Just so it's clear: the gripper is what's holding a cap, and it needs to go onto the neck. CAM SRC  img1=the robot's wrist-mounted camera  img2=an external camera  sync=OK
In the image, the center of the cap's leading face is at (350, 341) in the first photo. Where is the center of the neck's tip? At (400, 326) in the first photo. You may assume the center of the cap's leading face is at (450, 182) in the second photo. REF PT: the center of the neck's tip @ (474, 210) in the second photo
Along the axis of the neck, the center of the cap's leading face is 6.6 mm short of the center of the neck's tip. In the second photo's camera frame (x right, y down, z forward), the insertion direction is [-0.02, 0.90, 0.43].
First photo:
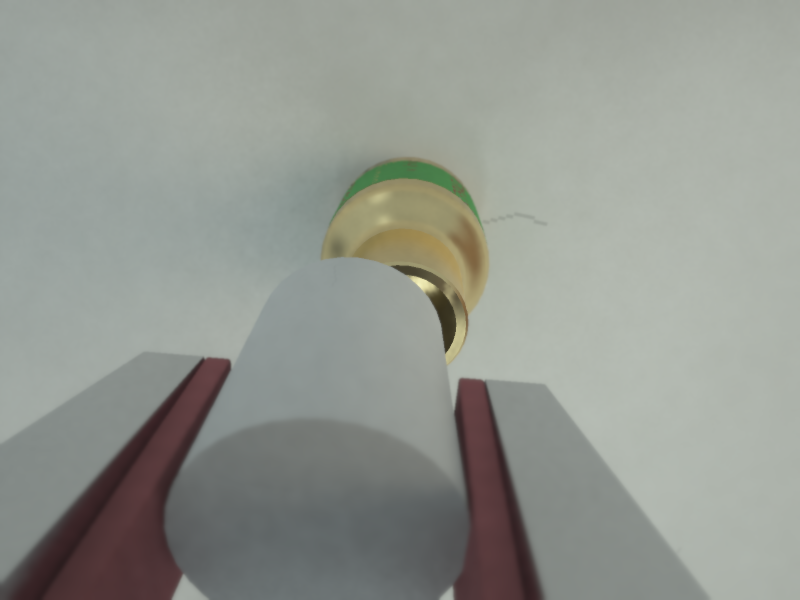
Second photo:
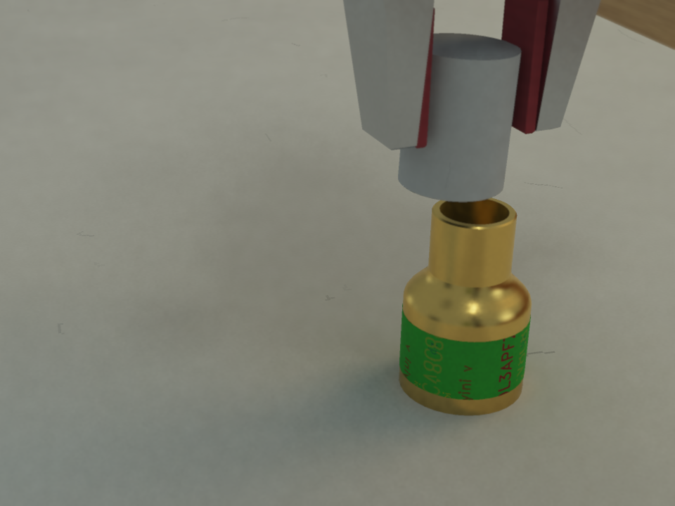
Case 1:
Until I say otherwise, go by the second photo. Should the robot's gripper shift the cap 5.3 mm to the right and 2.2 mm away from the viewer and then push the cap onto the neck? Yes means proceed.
Yes. It's already straight, so go ahead.

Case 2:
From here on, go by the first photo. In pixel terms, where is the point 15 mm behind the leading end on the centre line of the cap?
(337, 423)

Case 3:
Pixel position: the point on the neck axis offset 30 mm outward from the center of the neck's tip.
(387, 504)

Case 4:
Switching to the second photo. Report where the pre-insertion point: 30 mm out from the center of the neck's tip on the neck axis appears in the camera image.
(486, 68)

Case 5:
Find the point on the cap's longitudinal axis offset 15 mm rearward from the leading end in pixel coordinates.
(457, 111)

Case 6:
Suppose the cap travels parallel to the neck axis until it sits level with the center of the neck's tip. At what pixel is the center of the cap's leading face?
(448, 212)

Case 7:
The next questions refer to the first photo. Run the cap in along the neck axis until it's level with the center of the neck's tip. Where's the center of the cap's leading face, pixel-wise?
(356, 316)
